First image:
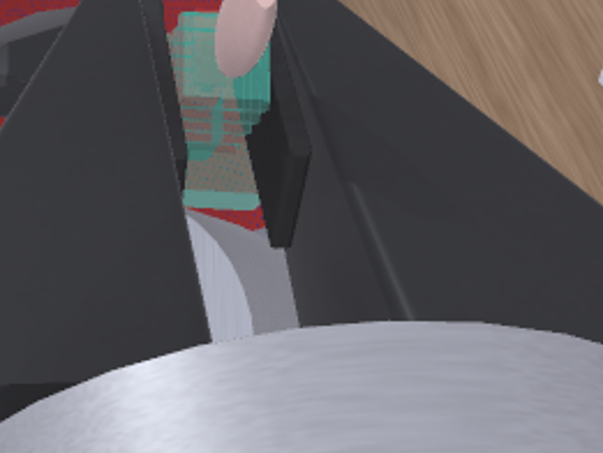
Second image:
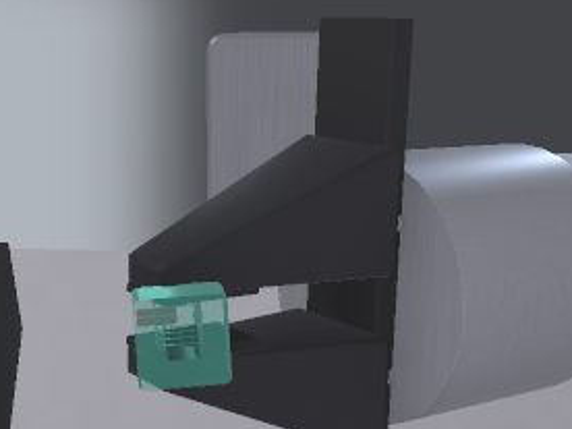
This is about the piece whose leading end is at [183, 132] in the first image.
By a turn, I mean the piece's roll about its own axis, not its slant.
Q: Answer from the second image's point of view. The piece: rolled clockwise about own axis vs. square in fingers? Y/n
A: No
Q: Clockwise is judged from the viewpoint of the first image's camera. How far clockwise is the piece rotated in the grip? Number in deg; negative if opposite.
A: +5
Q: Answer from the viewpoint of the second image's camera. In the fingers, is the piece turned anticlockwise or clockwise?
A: Anticlockwise
